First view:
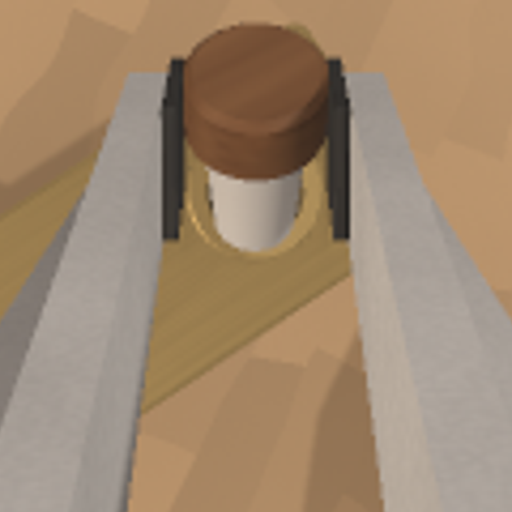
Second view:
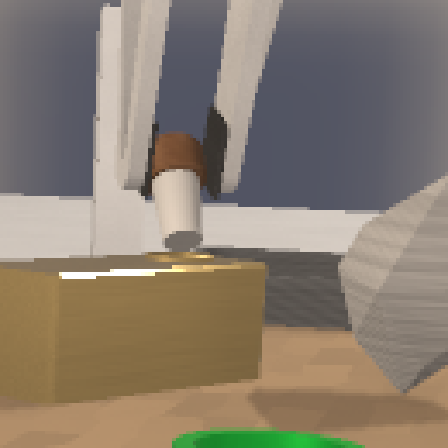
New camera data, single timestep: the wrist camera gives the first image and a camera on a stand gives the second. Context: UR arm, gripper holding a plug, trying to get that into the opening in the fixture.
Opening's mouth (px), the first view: [255, 192]
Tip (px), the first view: [254, 218]
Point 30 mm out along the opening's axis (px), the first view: [255, 198]
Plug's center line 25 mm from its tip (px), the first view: [256, 86]
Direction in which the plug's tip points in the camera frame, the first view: [-0.01, 0.70, 0.72]
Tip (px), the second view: [183, 241]
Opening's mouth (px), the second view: [179, 253]
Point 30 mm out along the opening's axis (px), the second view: [185, 131]
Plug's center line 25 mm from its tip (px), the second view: [171, 158]
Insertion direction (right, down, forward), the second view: [-0.04, 0.98, 0.20]
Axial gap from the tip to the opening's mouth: 3 mm
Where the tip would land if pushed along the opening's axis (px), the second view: [182, 254]
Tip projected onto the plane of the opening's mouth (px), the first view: [254, 217]
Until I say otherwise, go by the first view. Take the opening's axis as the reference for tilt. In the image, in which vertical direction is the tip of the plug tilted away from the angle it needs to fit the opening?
Down
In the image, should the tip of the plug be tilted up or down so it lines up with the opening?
up
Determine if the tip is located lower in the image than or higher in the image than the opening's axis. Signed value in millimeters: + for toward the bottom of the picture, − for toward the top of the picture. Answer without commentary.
3
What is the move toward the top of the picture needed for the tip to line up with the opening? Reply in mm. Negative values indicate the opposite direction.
3
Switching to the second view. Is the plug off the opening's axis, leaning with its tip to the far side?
No
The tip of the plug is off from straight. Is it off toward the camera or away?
toward
